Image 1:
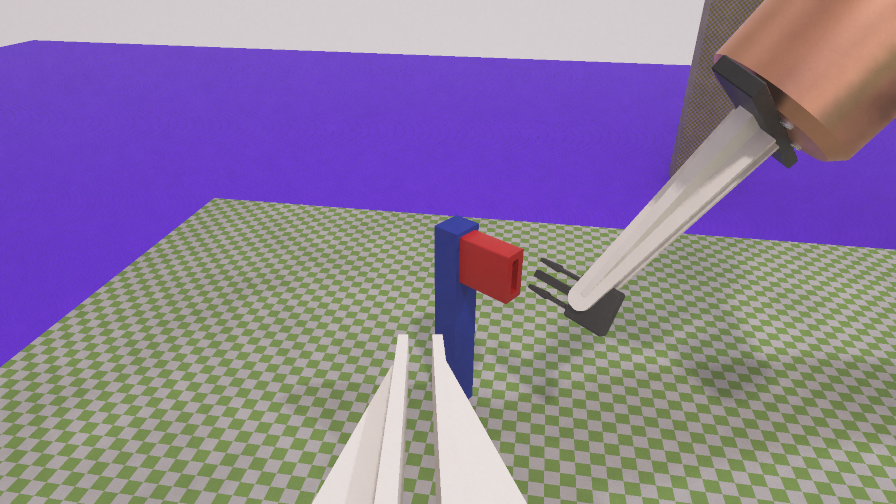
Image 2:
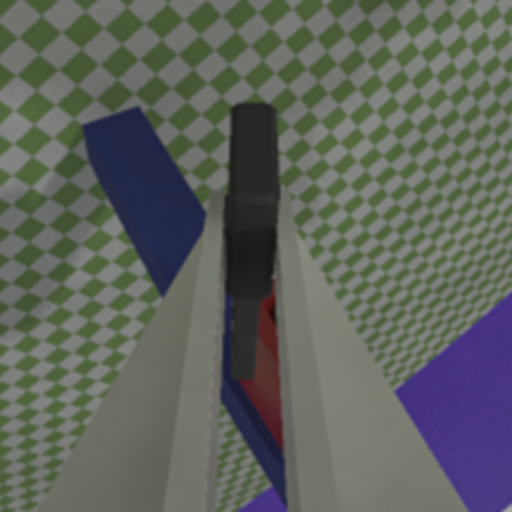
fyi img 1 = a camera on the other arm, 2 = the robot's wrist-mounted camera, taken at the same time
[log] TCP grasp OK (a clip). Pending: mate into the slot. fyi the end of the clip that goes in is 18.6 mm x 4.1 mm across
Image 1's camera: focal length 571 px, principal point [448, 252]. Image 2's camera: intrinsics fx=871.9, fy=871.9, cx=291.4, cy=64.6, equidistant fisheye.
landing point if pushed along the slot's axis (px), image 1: [527, 268]
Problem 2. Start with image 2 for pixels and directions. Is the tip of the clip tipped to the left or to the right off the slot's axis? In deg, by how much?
2.3 deg left
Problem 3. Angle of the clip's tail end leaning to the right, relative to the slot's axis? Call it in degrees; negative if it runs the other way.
2.3
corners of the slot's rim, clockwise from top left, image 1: [512, 261], [518, 258], [516, 291], [510, 295]
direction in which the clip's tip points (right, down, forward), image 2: [-0.07, 0.83, 0.55]
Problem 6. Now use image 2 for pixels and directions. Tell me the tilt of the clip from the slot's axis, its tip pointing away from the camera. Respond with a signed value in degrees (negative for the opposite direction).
-5.7
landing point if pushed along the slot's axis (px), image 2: [243, 357]
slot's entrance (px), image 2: [296, 335]
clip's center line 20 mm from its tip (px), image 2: [247, 265]
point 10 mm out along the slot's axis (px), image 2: [299, 304]
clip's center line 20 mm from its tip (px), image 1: [568, 290]
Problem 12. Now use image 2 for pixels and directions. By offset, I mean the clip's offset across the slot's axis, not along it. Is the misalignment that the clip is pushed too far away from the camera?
No
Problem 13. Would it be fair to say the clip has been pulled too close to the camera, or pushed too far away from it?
pulled
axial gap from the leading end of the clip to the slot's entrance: 6 mm
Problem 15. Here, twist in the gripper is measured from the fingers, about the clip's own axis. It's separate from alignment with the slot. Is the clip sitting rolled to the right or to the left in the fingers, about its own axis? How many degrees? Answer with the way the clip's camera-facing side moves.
0.1 deg right
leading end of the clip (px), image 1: [536, 272]
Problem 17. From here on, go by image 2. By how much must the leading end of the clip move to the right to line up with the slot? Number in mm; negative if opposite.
10
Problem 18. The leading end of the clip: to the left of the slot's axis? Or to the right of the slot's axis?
left
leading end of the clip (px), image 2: [242, 341]
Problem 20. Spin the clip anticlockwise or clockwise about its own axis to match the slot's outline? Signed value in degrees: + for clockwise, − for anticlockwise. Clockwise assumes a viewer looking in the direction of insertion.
-27.6
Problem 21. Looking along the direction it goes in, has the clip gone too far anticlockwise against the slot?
No
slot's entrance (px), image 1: [514, 276]
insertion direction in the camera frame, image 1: [-0.75, -0.33, 0.58]
